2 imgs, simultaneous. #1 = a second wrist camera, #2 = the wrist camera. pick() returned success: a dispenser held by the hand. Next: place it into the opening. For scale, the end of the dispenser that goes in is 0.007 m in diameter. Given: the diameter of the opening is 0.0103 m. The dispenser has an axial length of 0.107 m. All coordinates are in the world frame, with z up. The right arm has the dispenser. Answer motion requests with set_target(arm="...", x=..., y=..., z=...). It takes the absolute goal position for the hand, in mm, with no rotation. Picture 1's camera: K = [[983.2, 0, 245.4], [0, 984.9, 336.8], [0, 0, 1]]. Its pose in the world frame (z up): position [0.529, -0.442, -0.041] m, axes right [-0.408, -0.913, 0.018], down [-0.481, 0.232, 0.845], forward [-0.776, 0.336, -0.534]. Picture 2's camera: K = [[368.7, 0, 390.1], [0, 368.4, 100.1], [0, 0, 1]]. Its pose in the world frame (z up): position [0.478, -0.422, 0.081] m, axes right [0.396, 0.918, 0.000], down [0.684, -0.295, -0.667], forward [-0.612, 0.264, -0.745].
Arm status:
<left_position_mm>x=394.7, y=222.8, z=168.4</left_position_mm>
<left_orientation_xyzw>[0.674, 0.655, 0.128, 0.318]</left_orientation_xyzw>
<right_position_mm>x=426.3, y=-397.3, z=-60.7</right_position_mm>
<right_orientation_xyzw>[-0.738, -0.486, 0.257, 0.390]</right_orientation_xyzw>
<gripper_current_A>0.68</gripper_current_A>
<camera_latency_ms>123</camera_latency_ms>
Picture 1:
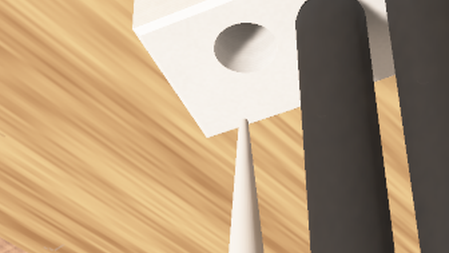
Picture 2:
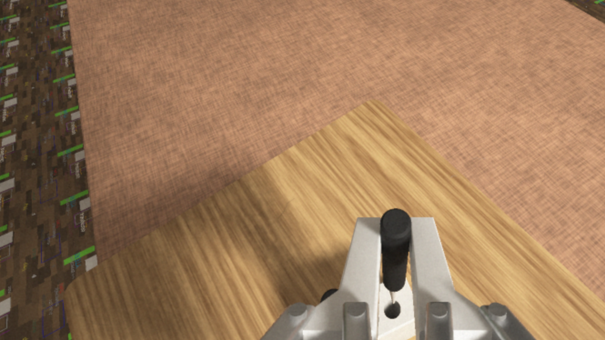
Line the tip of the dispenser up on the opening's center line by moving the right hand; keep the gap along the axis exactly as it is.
set_target(arm="right", x=426.2, y=-397.9, z=-60.7)
